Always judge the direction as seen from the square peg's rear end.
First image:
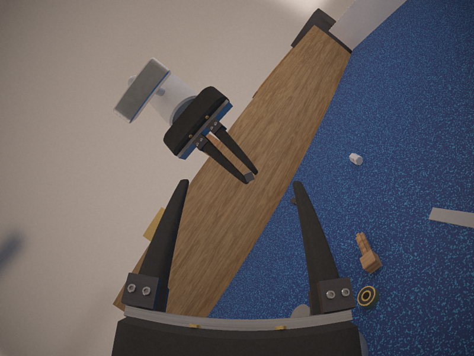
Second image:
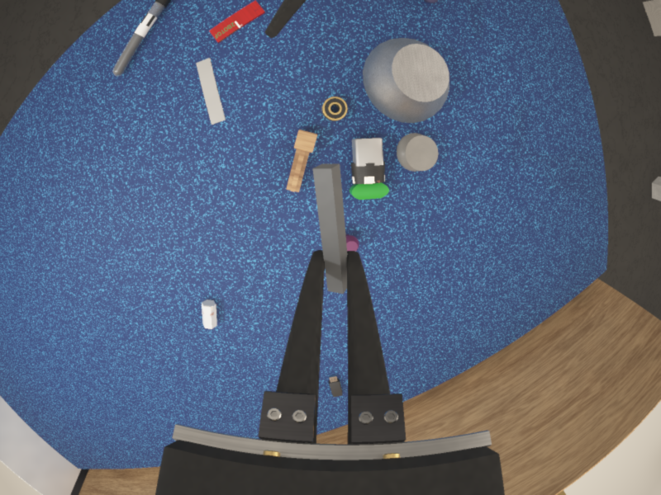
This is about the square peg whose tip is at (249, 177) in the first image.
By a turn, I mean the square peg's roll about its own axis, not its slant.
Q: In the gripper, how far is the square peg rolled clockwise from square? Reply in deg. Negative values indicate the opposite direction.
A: -23
